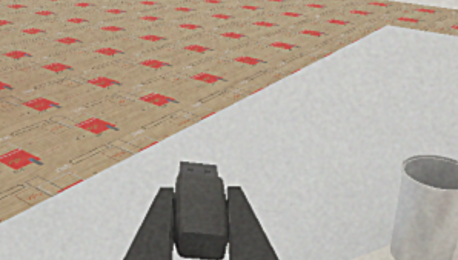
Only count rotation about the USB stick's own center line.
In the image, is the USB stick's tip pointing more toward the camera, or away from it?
away
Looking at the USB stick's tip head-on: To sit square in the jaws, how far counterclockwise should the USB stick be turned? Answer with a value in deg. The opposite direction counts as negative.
-8
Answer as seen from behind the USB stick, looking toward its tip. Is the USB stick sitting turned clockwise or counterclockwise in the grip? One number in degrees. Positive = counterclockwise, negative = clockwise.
-8
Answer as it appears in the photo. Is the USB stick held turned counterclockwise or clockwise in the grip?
clockwise
